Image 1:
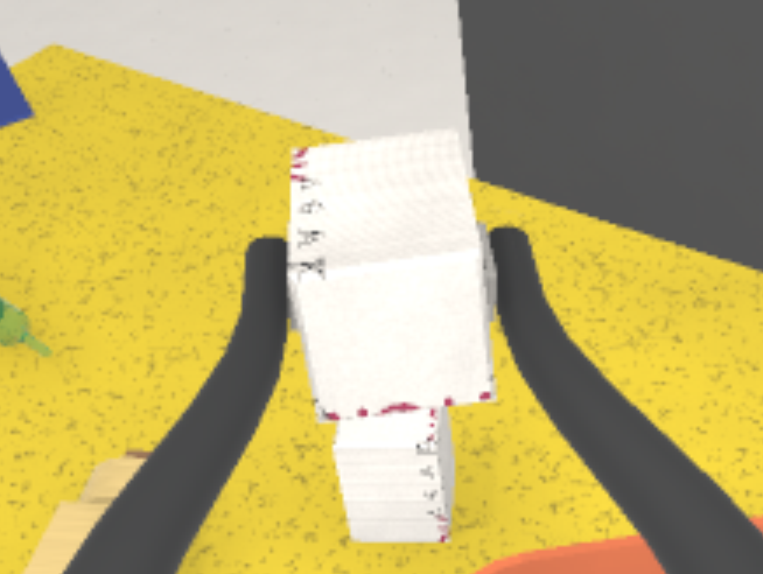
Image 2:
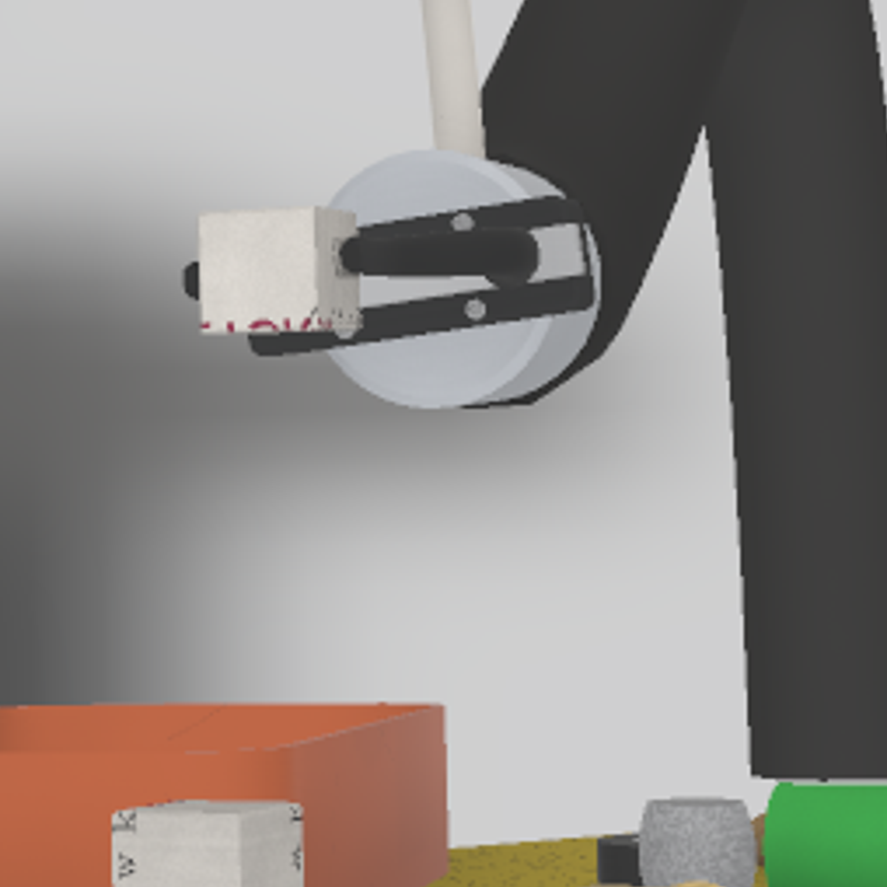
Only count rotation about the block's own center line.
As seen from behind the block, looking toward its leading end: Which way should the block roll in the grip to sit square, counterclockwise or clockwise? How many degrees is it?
Clockwise, 6°
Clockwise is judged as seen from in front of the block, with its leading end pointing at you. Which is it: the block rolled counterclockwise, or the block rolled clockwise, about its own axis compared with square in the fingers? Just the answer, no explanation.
Clockwise
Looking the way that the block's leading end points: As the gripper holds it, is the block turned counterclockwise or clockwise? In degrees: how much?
Counterclockwise, 6°
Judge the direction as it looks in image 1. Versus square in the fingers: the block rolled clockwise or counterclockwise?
Counterclockwise
